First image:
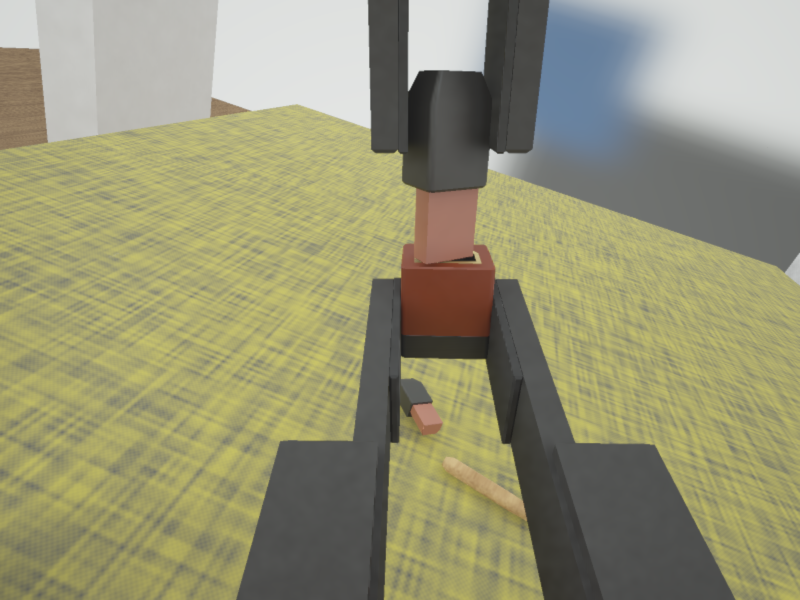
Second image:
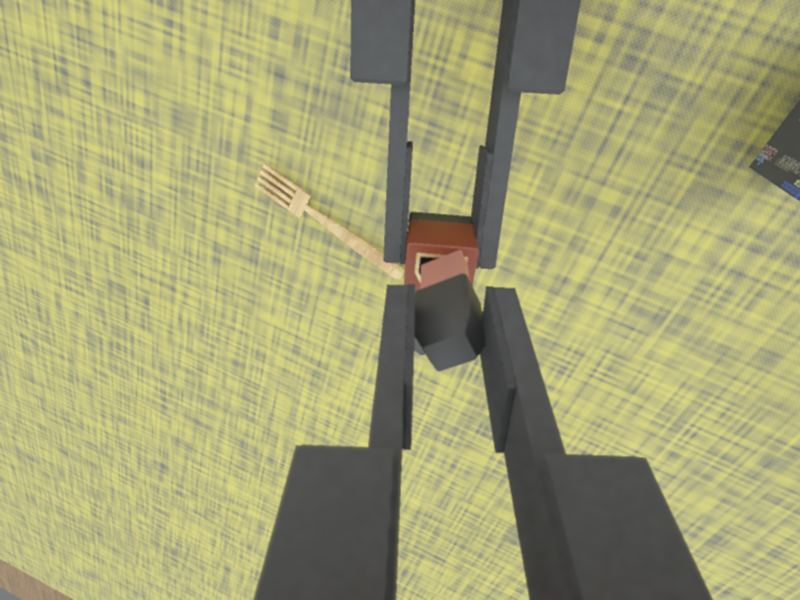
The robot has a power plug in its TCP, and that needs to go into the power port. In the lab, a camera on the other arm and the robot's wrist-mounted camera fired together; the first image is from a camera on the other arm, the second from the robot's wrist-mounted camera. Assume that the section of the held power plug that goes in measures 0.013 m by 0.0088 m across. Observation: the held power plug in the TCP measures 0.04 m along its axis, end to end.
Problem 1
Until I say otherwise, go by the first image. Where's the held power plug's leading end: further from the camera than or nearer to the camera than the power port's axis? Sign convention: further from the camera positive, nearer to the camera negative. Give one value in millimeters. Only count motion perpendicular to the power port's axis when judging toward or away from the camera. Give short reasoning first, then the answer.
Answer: The first image: tip at (439, 255), power port at (446, 254)
The second image: tip at (446, 268), power port at (440, 271)
Let g be the gap along the axis, d the offset away from the first image's camera, and s the offset to the right in the first image
s ≈ -1.7 mm
In the first image it looks -0.2 mm out along the axis: 0.94 g + 0.33 d = -0.2
In the second image it looks -0.6 mm out along the axis: 0.5 g + 0.84 d - 0.2 s = -0.6
Solving: g = 0.2 mm, d = -1.3 mm
=> -1.3
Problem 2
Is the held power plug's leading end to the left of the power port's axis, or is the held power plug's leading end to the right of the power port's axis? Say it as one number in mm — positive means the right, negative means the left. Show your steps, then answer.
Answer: Tip at (439, 255), power port at (446, 254)
Gap along the axis ≈ 0.3 mm
Pushed straight in, it lands at (439, 256)
Its miss has a component of 7.0 px to the left
Scale that way ≈ 4.19 px/mm
Offset = 7.0 / 4.19 = 1.7 mm
=> -1.7
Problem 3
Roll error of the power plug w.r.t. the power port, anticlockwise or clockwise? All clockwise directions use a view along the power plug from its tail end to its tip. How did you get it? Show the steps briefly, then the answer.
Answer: Across its tip, its midline runs from (416, 259) to (461, 251)
Matched to the power port, that would run from (412, 254) to (466, 256)
So it's rolled about 31° anticlockwise
=> anticlockwise
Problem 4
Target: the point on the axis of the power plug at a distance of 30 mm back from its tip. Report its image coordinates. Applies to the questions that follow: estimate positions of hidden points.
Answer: (447, 121)
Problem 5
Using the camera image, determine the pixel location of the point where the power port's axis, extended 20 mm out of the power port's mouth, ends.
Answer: (450, 169)
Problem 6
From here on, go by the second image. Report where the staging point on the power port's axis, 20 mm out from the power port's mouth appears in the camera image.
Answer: (442, 308)
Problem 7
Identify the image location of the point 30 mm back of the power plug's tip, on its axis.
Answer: (449, 328)
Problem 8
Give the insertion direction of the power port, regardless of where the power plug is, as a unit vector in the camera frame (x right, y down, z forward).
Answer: [0.04, -0.55, 0.83]
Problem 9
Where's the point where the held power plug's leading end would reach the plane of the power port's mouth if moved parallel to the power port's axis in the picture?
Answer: (446, 268)
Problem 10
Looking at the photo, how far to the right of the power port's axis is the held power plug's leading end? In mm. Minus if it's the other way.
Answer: 1.9
